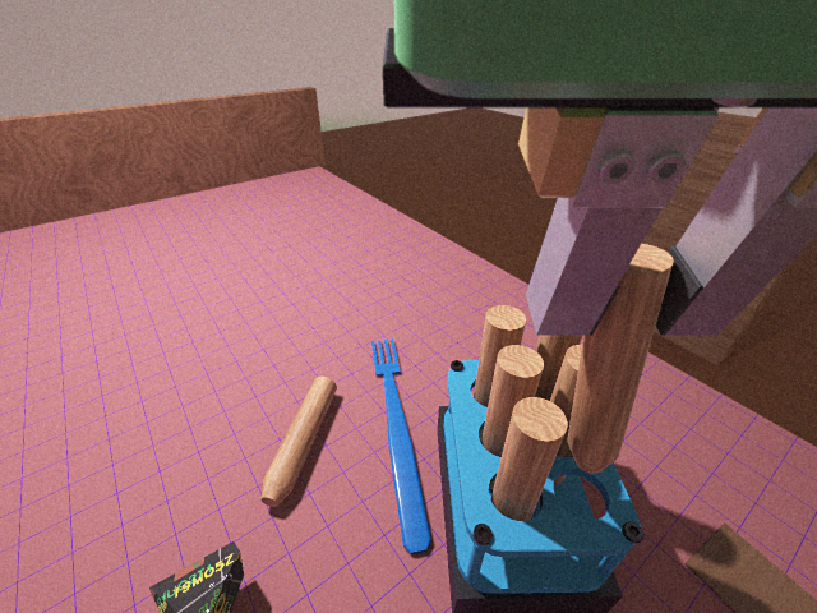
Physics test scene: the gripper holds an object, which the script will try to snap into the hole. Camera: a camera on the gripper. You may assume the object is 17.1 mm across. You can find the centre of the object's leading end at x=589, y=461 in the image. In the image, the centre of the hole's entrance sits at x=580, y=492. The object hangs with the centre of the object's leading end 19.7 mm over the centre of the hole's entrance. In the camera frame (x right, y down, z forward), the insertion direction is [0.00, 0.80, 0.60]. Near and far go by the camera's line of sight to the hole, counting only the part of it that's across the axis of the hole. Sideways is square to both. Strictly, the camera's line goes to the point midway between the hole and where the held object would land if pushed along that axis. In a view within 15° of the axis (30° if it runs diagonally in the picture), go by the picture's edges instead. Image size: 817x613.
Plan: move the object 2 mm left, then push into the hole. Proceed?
Not yet. That move goes the wrong way. Tilt the object's top 8 deg right, pivoting on its tip. Shift the object 2 mm right. Then slide it straight in.

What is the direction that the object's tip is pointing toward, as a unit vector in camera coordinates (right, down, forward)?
[0.12, 0.83, 0.55]

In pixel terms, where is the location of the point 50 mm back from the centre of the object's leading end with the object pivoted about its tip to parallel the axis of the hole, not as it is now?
x=636, y=366

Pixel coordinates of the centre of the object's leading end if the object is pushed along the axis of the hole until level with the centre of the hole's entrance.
x=575, y=488

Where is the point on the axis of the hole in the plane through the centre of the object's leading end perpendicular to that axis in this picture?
x=595, y=465

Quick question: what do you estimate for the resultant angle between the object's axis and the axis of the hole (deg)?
8 deg
